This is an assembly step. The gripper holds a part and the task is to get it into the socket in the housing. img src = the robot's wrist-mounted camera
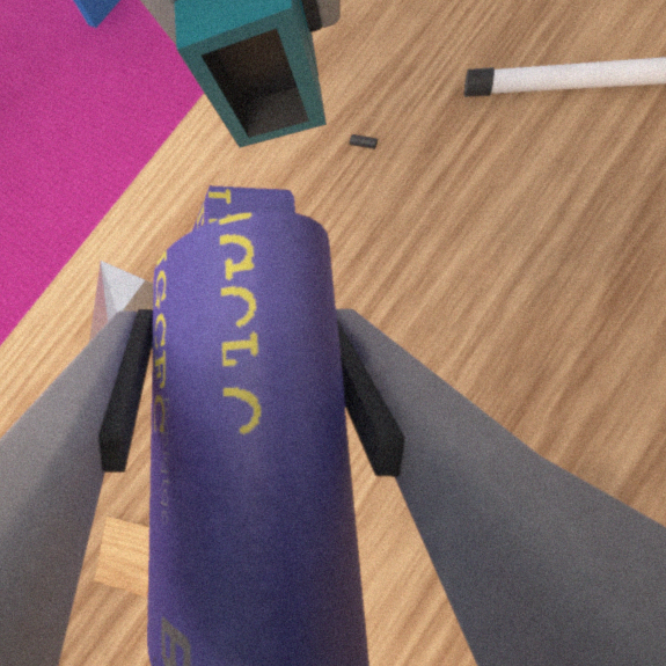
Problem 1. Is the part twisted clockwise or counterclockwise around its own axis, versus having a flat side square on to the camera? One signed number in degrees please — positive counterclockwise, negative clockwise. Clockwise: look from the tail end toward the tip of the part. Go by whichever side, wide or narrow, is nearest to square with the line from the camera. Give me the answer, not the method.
-13
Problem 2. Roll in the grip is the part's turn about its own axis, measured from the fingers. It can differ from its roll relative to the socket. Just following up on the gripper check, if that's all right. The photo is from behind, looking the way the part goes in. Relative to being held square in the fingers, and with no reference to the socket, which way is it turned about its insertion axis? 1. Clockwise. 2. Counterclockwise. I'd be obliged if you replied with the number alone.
1
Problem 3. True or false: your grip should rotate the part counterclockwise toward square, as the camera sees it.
True
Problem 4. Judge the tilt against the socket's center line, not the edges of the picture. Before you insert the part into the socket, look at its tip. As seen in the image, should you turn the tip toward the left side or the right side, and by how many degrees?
The left side, 3 degrees
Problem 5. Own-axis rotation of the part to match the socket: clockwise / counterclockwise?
Counterclockwise
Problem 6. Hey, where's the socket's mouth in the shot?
[260, 91]
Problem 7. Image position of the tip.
[230, 222]
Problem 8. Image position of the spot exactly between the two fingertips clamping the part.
[232, 321]
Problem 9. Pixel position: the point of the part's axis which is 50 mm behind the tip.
[242, 589]
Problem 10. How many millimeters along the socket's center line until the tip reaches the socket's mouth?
23.8 mm
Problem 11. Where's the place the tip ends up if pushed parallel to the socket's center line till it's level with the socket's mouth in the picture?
[220, 94]
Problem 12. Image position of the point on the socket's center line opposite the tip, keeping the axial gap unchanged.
[274, 219]
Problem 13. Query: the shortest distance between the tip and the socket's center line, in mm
6.9 mm
